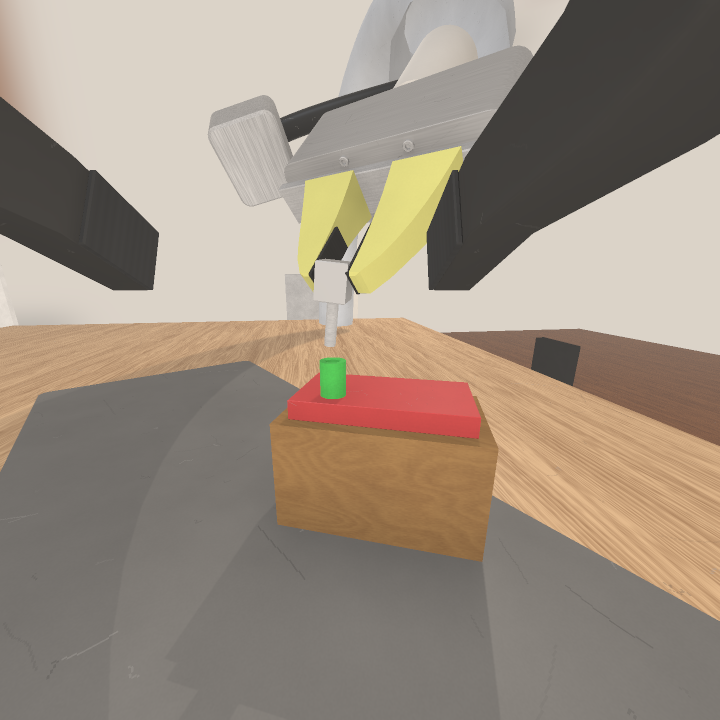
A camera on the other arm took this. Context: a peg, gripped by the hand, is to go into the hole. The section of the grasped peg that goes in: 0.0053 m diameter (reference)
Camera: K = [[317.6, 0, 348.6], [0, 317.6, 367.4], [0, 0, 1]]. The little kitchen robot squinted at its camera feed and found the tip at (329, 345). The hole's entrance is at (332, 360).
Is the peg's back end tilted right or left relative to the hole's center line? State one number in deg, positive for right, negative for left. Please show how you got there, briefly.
Tip at (329, 345)
30 mm back along its center line: (334, 278)
If it were straight, that would be at (328, 278)
The difference has a component of 5.9 px right
At about 2.31 px/mm, that's 5.9 / 2.31 = 2.6 mm
Its back end leans asin(2.6 / 30) = 5° that way, so its tip points left
Final answer: +5
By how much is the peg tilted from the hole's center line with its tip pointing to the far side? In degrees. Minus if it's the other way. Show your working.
If it were straight, the peg would be seen about 78° from end-on
It's seen about 71° from end-on
Its back end leans 78 - 71 = 7° to the near side, so its tip points to the far side
Final answer: +7
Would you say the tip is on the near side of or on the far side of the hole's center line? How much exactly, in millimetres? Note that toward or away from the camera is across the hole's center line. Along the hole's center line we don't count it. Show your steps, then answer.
Tip at (329, 345), hole at (332, 360)
Gap along the axis ≈ 5.7 mm
Pushed straight in, it lands at (330, 357)
Its miss has a component of 3.3 px to the far side
Scale that way ≈ 0.54 px/mm
Offset = 3.3 / 0.54 = 6.1 mm
Final answer: far side, 6.1 mm
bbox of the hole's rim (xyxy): [325, 358, 339, 362]
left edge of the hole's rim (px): (325, 360)
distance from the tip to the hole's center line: 6.2 mm
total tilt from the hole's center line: 8 deg
